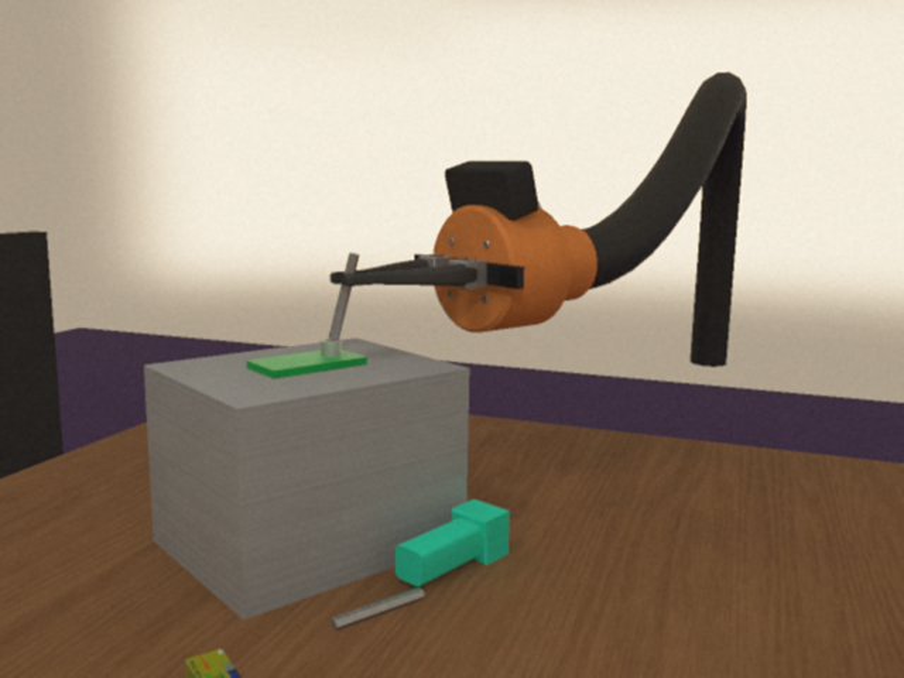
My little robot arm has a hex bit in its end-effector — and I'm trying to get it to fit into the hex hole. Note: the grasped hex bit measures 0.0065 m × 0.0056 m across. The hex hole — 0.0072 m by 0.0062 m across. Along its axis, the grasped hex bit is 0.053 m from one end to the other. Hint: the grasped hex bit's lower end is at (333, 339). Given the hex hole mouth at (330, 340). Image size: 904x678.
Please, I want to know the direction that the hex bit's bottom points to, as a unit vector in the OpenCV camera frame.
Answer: [-0.26, 0.94, 0.23]
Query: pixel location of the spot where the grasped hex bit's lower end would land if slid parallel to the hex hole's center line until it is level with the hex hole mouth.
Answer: (333, 340)
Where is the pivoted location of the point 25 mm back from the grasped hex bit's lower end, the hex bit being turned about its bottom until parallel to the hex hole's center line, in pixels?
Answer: (333, 296)
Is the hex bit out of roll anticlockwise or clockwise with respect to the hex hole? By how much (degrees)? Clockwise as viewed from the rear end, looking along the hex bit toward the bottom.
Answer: Unclear from this view: somewhere between 50° clockwise and 9° anticlockwise. I'd look again from closer, or from another side.
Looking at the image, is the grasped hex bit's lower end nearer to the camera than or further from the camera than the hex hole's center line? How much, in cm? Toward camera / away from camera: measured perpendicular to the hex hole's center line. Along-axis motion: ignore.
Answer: Hard to tell from this view: somewhere between 1.30 cm nearer and 0.60 cm further. I'd look again from closer, or from another side.
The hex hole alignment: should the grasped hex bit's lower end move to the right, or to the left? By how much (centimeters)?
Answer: 0.17 cm left
